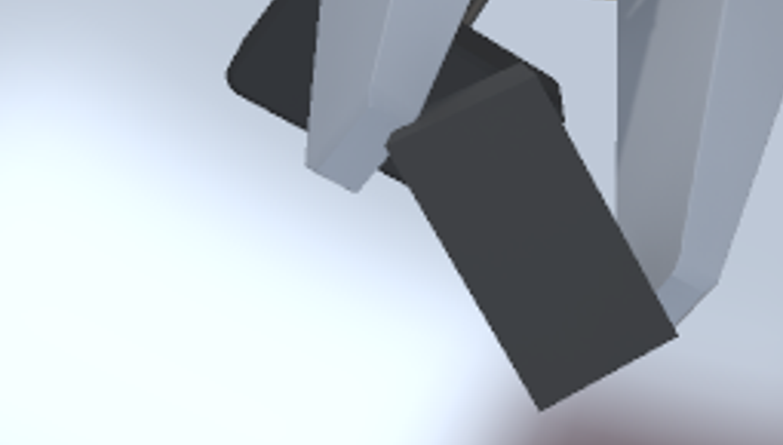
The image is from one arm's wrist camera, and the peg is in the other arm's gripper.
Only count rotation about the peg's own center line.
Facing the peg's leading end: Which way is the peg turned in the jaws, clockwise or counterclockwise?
clockwise
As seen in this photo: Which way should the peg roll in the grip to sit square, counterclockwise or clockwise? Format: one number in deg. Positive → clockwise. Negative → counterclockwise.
-30
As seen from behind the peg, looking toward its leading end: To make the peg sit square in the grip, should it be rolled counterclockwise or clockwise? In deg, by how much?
clockwise, 30 degrees
